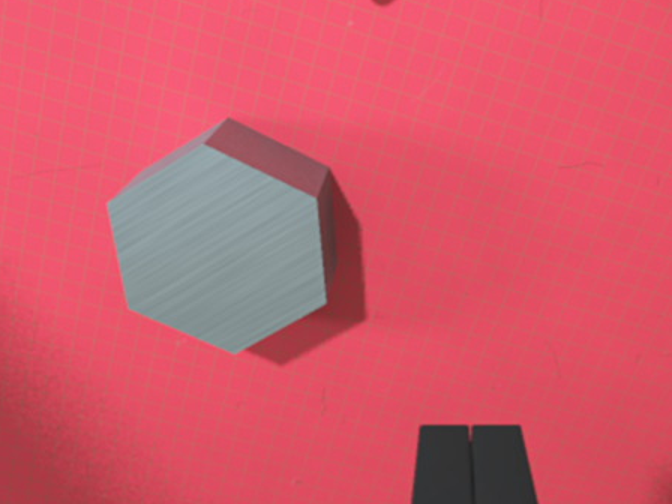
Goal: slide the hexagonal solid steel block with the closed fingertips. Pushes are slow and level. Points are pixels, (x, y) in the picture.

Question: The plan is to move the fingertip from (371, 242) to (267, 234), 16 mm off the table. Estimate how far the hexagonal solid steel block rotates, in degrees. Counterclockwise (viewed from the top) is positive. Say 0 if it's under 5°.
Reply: 0
